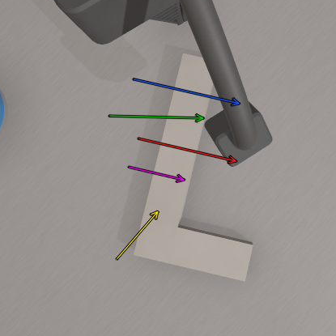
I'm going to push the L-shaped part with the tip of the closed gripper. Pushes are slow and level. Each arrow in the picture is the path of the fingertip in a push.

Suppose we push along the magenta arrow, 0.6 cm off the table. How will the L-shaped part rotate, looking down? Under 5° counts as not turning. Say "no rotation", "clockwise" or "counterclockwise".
no rotation
